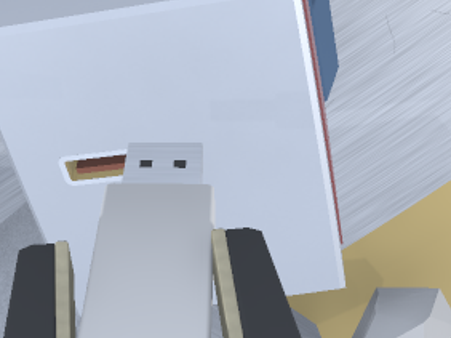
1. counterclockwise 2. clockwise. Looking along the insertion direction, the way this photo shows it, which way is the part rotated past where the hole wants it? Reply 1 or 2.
2
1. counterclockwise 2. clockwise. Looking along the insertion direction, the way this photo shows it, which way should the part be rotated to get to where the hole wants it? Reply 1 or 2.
1
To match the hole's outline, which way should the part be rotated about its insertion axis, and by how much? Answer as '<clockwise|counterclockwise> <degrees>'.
counterclockwise 10
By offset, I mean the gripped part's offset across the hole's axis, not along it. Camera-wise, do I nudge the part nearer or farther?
farther
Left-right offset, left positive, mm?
-10.9 mm
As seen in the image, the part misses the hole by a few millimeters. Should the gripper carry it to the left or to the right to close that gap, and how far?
To the left, 10.9 mm
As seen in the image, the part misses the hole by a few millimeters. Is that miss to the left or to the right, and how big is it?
To the right, 10.9 mm
